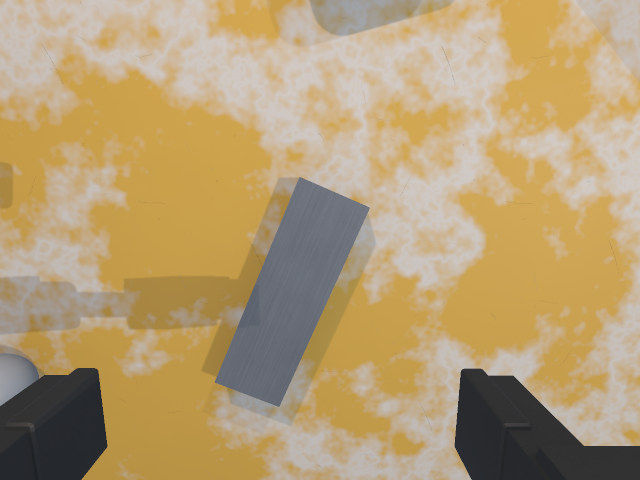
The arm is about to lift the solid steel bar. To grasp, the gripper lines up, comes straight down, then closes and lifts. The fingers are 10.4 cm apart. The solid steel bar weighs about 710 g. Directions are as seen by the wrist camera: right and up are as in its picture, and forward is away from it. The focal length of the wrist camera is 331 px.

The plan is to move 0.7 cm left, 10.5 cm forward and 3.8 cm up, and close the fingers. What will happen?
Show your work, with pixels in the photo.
Open fingertips: [204, 258] and [374, 259]
Their height above the table: 0.6 cm
Way in: clear.
The fingers overlap it by 1.0 cm from their tips.
Width at the pads: 5.3 cm
Once gripped, the pads press on it about 15° from head-on.
Weight: about 710 g
Center of mass: [289, 294], 2.4 cm horizontally from the middle of where it's gripped
That's more twist than the pads can resist.
Answer: It swings in the fingers, since they grip too far from its center of mass.

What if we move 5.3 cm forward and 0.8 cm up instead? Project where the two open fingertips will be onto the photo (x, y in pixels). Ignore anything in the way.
[179, 331] and [409, 332]

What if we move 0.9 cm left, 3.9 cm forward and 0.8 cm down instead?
[145, 378] and [396, 378]

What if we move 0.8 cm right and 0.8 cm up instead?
[132, 382] and [485, 382]

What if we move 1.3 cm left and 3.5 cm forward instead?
[129, 363] and [389, 364]

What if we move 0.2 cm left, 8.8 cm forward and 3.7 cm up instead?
[203, 262] and [388, 263]
